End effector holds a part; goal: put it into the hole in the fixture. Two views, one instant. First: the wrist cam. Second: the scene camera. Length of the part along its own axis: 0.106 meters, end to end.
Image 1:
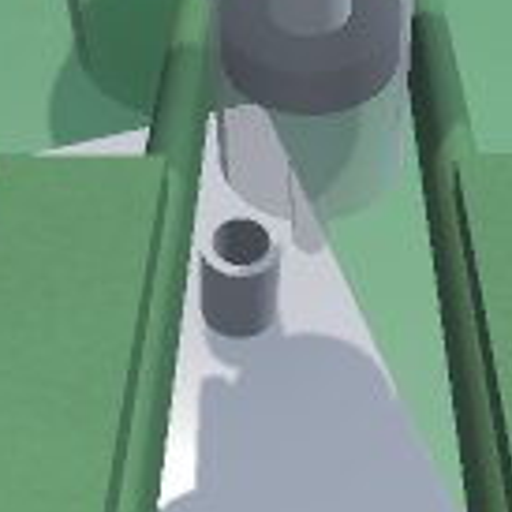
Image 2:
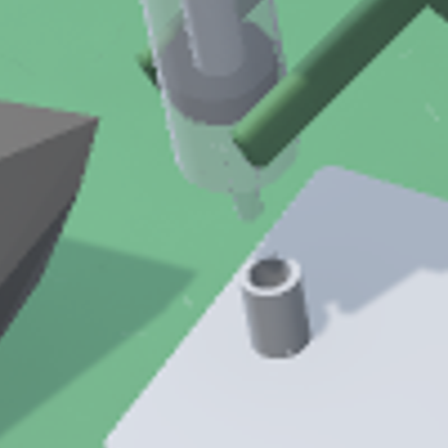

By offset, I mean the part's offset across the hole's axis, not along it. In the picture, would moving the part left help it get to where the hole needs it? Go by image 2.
No
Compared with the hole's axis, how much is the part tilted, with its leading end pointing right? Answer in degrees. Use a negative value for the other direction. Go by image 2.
+1
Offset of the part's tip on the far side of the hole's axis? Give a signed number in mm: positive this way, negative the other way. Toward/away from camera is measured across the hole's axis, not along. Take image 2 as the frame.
+9.1
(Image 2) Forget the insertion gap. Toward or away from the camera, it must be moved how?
Toward the camera
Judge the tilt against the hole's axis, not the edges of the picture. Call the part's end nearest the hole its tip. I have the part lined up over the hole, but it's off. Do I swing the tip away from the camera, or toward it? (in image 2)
Toward the camera.
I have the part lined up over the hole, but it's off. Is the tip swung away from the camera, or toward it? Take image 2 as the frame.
Away from the camera.
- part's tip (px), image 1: (311, 239)
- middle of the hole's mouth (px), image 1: (241, 241)
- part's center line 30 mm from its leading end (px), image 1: (310, 63)
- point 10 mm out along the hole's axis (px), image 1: (242, 194)
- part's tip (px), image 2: (249, 212)
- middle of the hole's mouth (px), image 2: (269, 273)
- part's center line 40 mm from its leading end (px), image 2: (217, 49)
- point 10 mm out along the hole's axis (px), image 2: (261, 231)
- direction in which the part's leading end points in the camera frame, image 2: [0.05, 0.64, 0.77]
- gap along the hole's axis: 6.1 mm
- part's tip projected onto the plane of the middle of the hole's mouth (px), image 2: (254, 238)
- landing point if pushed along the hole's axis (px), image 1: (308, 267)
